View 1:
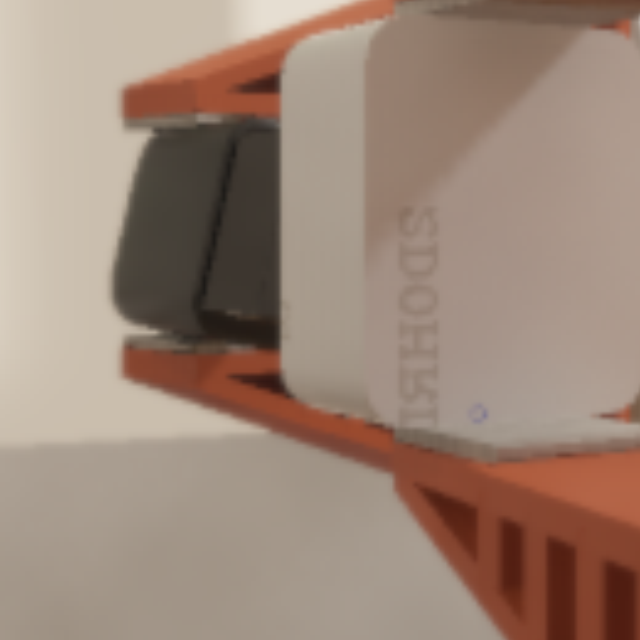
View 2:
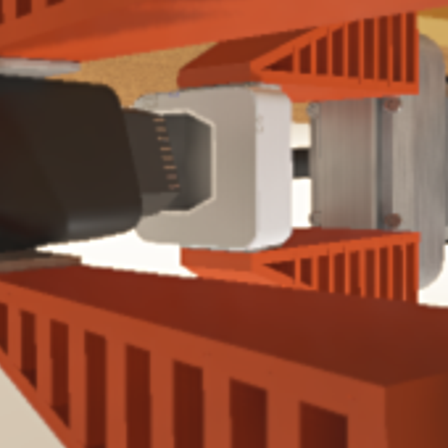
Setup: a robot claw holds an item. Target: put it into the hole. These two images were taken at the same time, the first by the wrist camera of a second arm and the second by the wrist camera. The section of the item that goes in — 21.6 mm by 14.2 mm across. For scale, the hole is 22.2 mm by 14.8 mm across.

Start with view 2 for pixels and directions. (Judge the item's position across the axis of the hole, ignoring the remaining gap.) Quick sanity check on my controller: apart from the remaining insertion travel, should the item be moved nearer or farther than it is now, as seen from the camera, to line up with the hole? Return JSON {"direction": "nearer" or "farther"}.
{"direction": "farther"}

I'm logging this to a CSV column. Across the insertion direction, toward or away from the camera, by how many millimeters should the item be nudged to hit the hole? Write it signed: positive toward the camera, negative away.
-6.3

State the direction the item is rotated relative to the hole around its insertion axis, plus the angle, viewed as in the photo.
counterclockwise, 13°
